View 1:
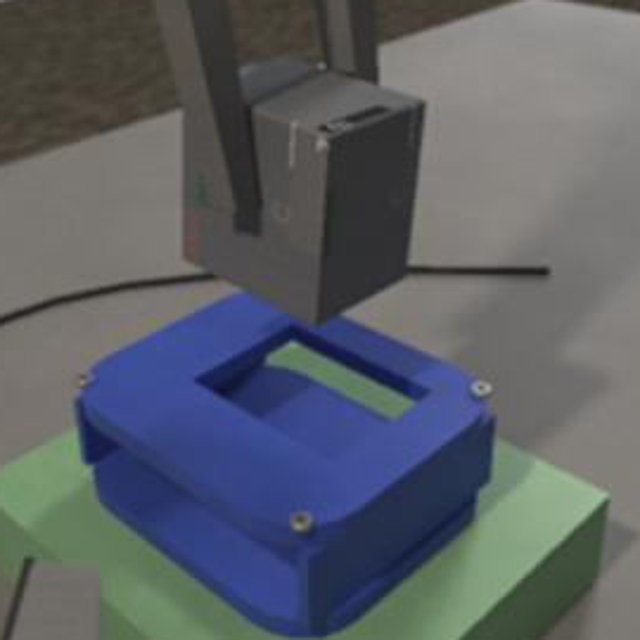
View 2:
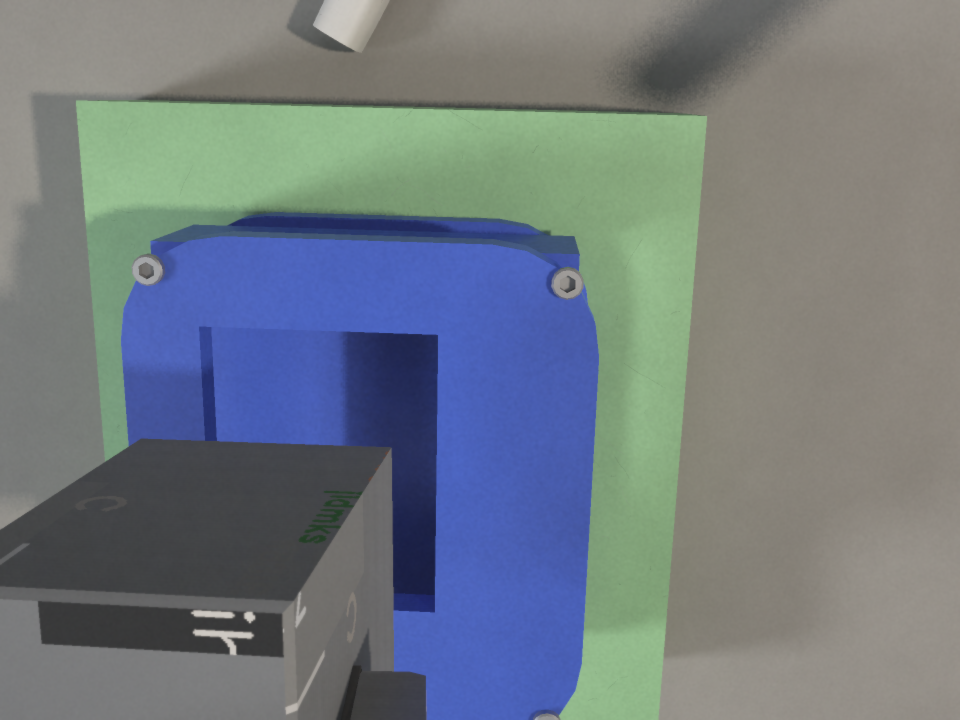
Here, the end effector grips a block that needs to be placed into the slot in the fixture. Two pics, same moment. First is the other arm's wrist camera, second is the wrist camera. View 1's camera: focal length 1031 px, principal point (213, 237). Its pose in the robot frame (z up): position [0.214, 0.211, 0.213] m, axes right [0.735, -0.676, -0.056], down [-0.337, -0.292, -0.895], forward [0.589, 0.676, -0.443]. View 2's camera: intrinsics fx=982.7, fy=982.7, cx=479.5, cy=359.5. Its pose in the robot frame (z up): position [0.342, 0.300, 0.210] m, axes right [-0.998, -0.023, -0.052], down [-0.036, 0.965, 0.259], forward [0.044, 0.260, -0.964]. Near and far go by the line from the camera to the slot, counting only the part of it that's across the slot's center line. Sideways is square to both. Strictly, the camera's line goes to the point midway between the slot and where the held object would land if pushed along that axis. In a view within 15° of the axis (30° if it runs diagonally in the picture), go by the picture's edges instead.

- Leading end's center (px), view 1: (292, 270)
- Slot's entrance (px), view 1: (310, 385)
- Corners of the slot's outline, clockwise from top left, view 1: (191, 380), (292, 323), (433, 391), (332, 462)
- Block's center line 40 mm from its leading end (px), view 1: (301, 116)
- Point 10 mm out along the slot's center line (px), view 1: (309, 352)
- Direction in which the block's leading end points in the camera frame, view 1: [-0.02, 0.89, 0.45]
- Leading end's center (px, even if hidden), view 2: (272, 597)
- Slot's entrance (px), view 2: (320, 474)
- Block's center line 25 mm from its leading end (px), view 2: (204, 696)
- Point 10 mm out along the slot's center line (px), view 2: (307, 498)
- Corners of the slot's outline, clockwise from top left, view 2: (198, 326), (438, 334), (434, 612), (213, 601)
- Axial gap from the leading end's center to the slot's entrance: 31.3 mm
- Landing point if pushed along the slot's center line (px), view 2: (321, 503)
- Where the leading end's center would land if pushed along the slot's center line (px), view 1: (295, 377)

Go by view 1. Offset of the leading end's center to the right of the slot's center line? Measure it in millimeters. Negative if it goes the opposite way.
-3.7

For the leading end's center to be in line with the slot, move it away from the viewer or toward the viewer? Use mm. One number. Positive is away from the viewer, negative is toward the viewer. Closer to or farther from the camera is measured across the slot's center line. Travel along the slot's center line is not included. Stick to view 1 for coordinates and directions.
-3.7

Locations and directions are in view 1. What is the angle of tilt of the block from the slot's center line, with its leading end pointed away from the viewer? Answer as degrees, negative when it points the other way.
0

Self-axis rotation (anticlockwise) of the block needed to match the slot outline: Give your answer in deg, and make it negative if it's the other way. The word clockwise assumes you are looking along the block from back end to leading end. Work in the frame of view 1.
-1

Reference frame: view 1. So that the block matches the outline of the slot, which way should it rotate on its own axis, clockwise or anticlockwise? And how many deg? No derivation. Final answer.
Clockwise, 1°

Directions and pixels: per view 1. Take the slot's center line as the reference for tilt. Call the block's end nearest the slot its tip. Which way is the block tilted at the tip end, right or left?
Left

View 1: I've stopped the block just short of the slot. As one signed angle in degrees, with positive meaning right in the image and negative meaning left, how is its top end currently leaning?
4°
